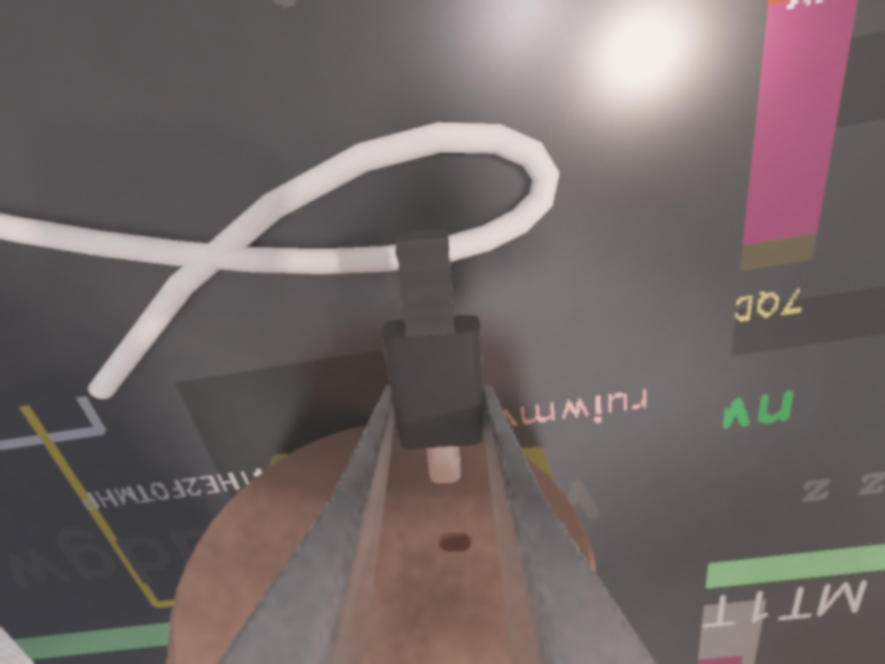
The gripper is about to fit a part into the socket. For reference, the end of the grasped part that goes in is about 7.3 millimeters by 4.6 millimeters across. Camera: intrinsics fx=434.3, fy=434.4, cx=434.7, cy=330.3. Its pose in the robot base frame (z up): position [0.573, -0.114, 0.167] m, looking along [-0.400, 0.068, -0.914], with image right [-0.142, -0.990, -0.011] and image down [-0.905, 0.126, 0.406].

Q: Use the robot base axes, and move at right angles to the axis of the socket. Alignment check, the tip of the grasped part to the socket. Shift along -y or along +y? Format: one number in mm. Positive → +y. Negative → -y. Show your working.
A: Move right ≈ 1.6 mm, along [-0.10, -0.99, -0.01]
Move to the far side ≈ -7.1 mm, along [0.00, 0.01, -1.00]
y: 1.6 × -0.99 + -7.1 × 0.01 = -1.7 mm
So: -1.7
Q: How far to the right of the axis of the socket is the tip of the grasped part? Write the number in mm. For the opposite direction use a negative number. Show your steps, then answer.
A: Tip at [445, 476], socket at [454, 541]
Gap along the axis ≈ 13.2 mm
Pushed straight in, it lands at [447, 517]
Its miss has a component of 6.6 px left
Scale that way ≈ 4.16 px/mm
Offset = 6.6 / 4.16 = 1.6 mm
So: -1.6
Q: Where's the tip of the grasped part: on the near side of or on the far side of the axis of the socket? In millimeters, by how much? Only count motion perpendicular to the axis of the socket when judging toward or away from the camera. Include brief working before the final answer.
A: Tip at [445, 476], socket at [454, 541]
Gap along the axis ≈ 13.2 mm
Pushed straight in, it lands at [447, 517]
Its miss has a component of 24.4 px to the far side
Scale that way ≈ 3.42 px/mm
Offset = 24.4 / 3.42 = 7.1 mm
So: far side, 7.1 mm
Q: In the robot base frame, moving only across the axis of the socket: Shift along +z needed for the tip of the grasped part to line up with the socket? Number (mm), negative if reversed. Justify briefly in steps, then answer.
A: Move right ≈ 1.6 mm, along [-0.10, -0.99, -0.01]
Move to the far side ≈ -7.1 mm, along [0.00, 0.01, -1.00]
z: 1.6 × -0.01 + -7.1 × -1.0 = 7.1 mm
So: +7.1
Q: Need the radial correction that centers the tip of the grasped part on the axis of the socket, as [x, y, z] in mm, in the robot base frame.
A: [-0.2, -1.7, 7.1]
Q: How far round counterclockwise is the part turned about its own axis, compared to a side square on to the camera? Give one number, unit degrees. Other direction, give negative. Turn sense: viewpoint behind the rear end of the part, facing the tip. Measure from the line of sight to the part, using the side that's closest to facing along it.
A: -3
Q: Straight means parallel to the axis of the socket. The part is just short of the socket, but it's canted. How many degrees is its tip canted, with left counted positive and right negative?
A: -2°
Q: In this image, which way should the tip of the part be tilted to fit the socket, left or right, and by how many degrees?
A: Left, 2 degrees
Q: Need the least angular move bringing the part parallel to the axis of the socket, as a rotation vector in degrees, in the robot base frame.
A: [0, 0, -2]
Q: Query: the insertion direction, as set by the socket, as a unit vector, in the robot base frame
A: [-0.99, 0.10, 0.00]
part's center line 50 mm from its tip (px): [425, 271]
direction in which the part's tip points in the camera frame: [0.08, 0.91, 0.40]
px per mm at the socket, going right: 4.3
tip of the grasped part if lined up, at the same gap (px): [453, 498]
